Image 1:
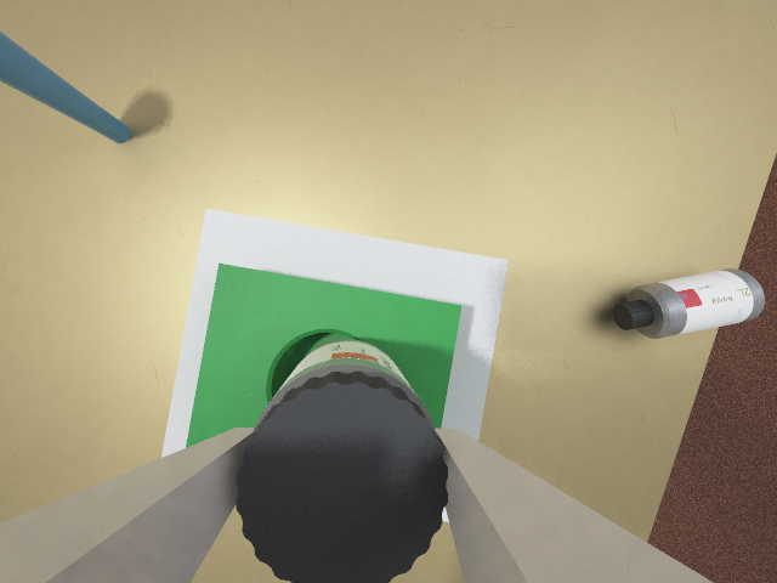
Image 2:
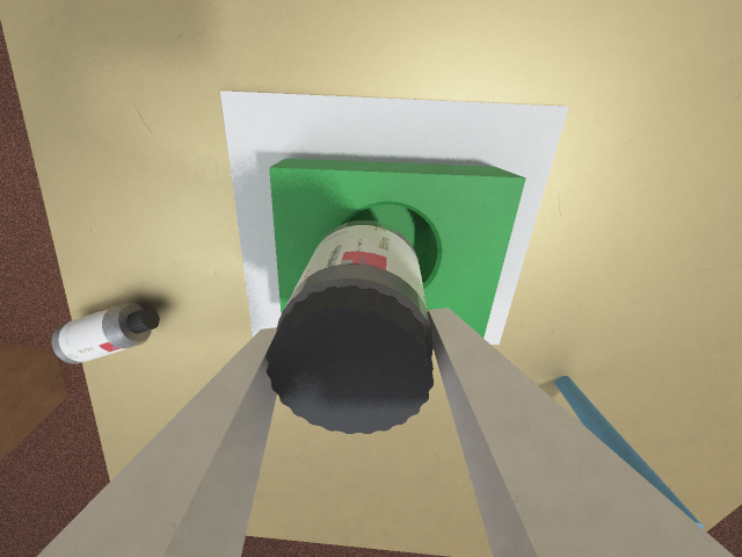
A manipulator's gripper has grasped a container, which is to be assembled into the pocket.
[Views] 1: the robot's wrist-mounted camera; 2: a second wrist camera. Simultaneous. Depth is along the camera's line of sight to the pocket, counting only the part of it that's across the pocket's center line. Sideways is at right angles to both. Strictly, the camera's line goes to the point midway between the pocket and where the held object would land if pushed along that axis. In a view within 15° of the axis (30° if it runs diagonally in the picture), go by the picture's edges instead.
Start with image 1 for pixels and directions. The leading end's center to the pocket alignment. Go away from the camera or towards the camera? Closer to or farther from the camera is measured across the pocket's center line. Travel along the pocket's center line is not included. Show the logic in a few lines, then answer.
Image 1: leading end at (347, 397), pocket at (326, 389)
Image 2: leading end at (365, 270), pocket at (385, 257)
Let g be the gap along the axis, d the offset away from image 1's camera, and s the offset to the right in image 1
s ≈ 10.3 mm
In image 1 it looks -1.8 mm out along the axis: 0.3 g + 0.95 d - 0.09 s = -1.8
In image 2 it looks 4.2 mm out along the axis: 0.4 g - 0.8 d - 0.46 s = 4.2
Solving: g = 12.6 mm, d = -4.9 mm
So: Away
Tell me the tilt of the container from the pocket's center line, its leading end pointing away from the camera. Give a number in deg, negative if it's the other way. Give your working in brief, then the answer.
Leading end at (347, 397)
50 mm back along its center line: (345, 444)
If it were straight, that would be at (331, 444)
The difference has a component of 6.3 px towards the camera
At about 3.25 px/mm, that's 6.3 / 3.25 = 1.9 mm
Its back end leans asin(1.9 / 50) = 2° that way, so its leading end points away from the camera
So: +2
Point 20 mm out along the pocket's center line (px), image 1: (319, 402)
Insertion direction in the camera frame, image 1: [0.02, 0.02, 1.00]
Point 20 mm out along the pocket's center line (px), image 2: (389, 273)
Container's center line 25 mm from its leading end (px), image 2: (361, 295)
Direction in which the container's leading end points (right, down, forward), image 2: [0.09, -0.46, 0.88]
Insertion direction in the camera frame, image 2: [0.00, -0.45, 0.89]
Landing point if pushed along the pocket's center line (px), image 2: (364, 260)
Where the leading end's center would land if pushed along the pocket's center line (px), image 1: (349, 389)
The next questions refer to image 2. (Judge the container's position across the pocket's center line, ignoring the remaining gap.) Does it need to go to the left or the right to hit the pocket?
right
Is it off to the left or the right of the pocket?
left
